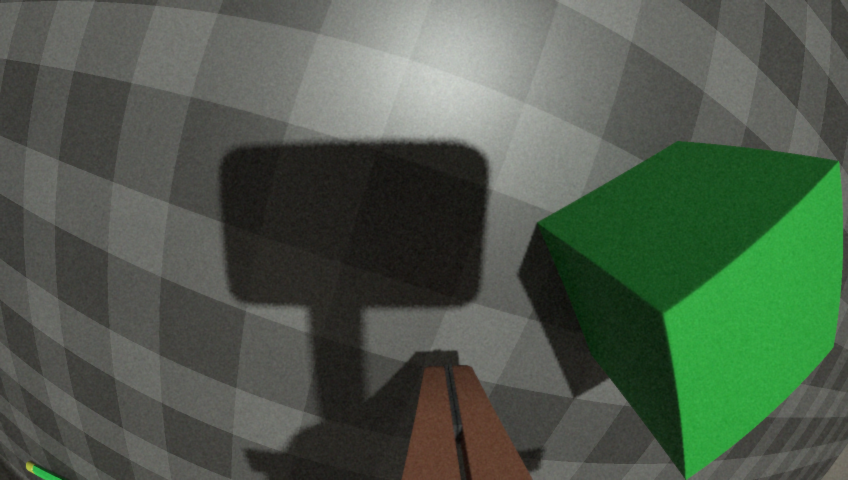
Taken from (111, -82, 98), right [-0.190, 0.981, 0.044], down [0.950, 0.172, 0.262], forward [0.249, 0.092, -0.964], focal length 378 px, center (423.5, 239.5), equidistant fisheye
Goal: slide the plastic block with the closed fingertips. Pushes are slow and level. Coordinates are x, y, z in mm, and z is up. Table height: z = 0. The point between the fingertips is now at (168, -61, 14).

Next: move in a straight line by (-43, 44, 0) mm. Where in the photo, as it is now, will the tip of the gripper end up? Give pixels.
(638, 250)

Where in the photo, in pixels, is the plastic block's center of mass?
(697, 285)

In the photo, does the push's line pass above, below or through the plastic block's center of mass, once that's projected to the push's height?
Above it

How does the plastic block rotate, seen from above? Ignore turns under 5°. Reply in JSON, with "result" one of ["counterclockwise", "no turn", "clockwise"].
{"result": "clockwise"}
